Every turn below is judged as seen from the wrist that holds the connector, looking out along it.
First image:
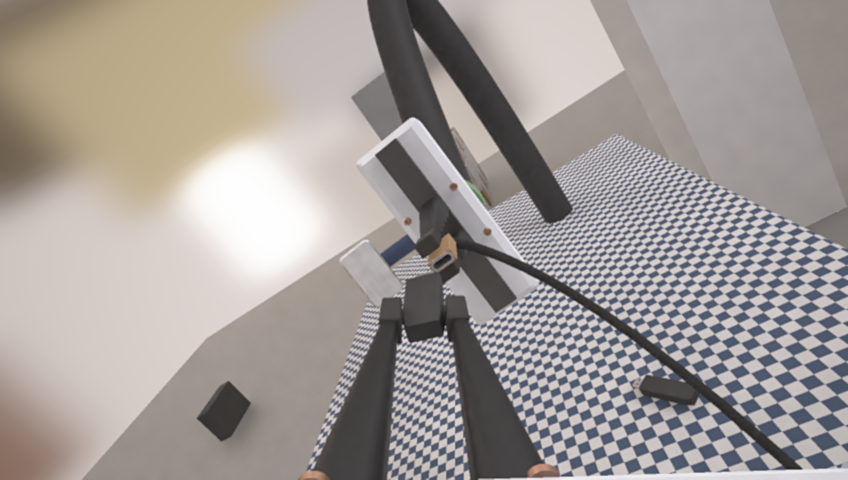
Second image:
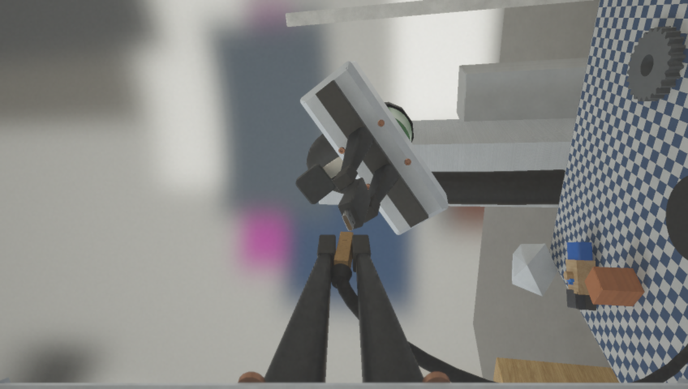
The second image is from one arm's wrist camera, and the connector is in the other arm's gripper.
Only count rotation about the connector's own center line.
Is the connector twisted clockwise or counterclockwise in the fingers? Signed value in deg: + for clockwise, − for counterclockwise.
-13.3
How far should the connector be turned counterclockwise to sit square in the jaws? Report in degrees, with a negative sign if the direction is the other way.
-13.3
